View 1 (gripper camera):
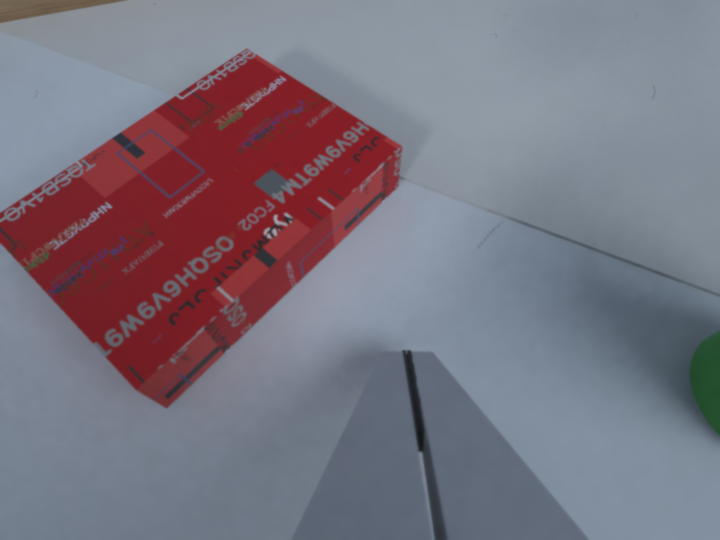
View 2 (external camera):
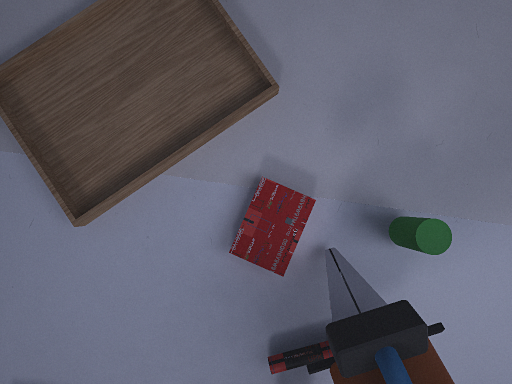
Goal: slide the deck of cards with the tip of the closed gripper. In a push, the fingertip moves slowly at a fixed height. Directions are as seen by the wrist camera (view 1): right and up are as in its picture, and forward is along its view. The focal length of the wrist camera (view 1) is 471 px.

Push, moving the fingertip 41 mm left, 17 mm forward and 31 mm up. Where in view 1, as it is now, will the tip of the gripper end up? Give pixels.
(242, 225)

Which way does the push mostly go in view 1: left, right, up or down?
left

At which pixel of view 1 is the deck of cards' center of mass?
(212, 203)

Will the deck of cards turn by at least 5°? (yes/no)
no
